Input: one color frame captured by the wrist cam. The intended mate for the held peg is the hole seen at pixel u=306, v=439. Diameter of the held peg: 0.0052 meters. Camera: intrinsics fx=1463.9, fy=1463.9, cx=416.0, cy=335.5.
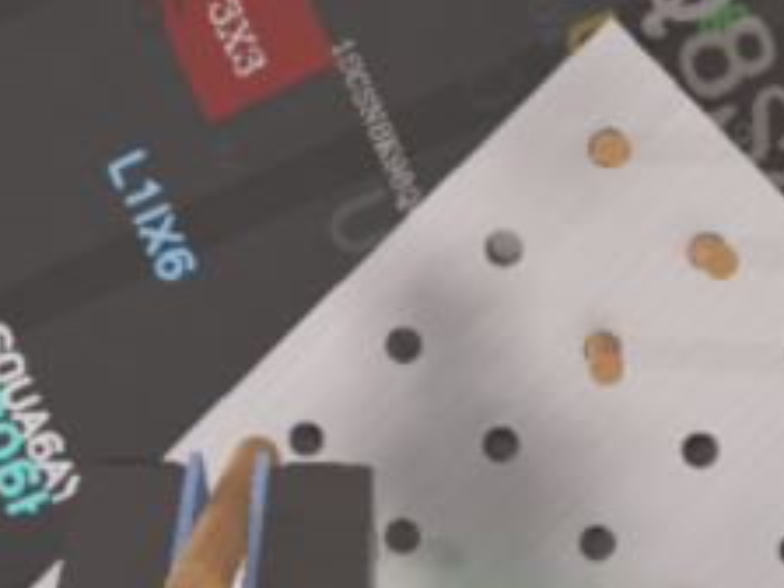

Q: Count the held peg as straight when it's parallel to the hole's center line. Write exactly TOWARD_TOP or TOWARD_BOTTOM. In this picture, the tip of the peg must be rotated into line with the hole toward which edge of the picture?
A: TOWARD_BOTTOM

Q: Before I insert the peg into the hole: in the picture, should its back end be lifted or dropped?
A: Lifted

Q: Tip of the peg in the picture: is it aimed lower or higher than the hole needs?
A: higher

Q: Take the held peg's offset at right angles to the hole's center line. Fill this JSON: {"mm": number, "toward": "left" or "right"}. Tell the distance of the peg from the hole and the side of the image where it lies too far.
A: {"mm": 10.2, "toward": "right"}

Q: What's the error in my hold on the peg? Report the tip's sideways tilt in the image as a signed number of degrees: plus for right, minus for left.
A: -4°

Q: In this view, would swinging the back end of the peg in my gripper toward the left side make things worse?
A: No

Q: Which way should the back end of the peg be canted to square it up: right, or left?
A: It should be canted left.

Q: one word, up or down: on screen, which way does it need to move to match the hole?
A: down

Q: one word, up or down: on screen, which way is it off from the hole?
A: up

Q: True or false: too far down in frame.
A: False
